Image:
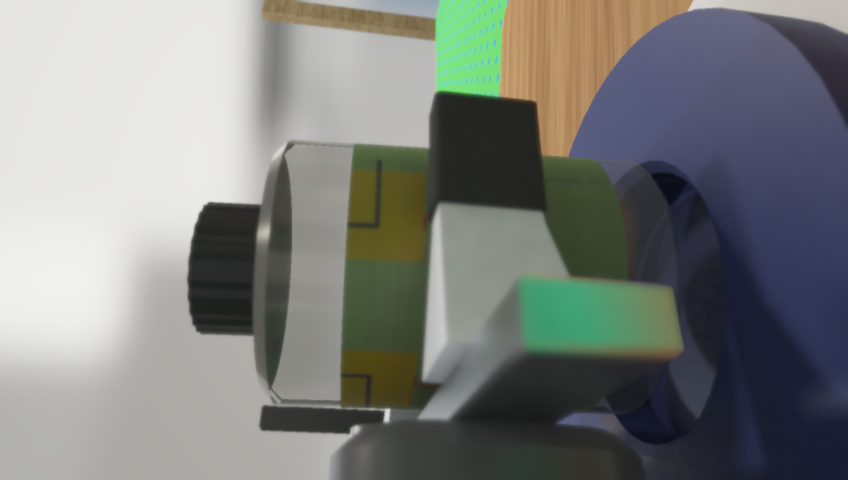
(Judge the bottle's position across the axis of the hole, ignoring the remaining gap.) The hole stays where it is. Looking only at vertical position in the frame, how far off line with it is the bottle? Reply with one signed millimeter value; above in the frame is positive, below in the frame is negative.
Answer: +3.4 mm
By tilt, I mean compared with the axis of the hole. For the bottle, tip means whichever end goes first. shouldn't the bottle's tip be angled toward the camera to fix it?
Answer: no
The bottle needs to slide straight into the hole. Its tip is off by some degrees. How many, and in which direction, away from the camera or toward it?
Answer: 2 degrees, toward the camera.
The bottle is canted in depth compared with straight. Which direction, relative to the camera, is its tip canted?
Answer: Toward the camera
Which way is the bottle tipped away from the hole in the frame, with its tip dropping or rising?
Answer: rising
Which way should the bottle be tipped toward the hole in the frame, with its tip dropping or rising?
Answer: dropping
